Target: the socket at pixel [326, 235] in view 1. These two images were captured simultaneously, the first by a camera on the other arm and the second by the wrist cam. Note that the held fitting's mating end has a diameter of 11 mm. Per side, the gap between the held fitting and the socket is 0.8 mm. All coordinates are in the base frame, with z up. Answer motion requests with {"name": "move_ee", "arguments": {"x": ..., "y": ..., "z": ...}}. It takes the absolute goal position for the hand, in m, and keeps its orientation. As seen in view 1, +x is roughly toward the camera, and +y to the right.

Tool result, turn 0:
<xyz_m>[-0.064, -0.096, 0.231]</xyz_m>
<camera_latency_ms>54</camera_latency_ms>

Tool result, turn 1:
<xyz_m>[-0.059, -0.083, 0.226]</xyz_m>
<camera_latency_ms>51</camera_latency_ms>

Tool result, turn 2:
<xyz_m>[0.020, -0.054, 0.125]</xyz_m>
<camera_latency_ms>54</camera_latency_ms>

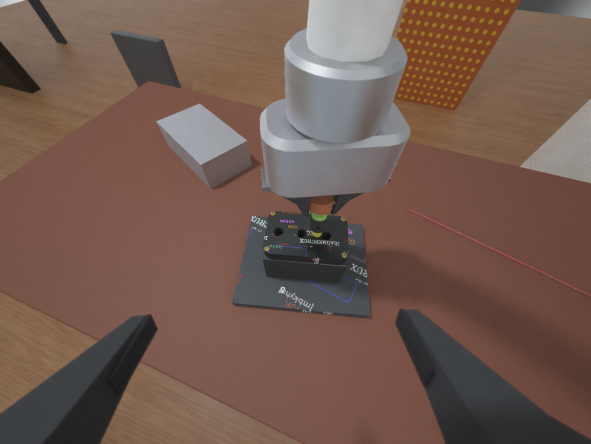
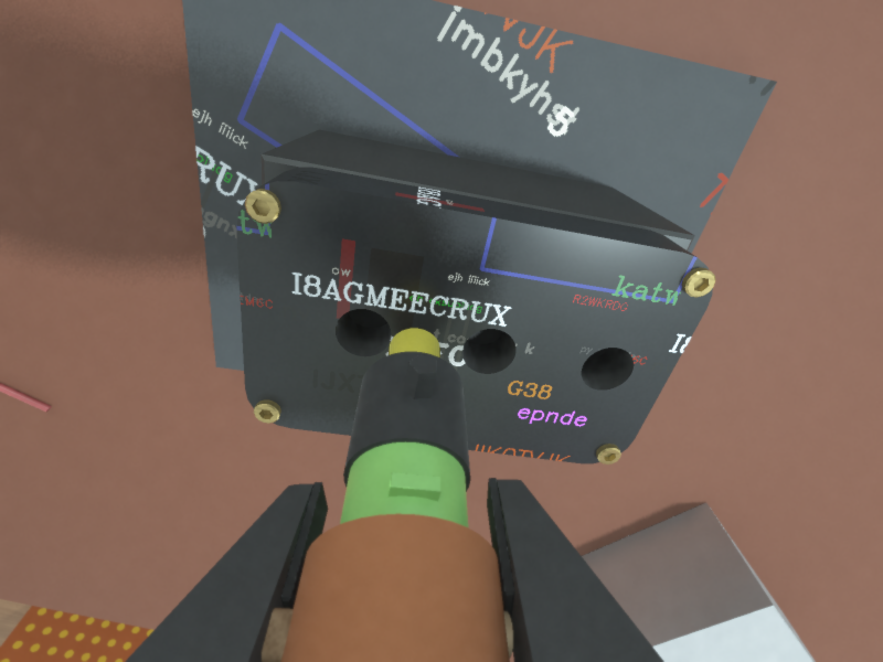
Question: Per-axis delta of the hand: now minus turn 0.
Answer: [0.084, 0.042, -0.106]
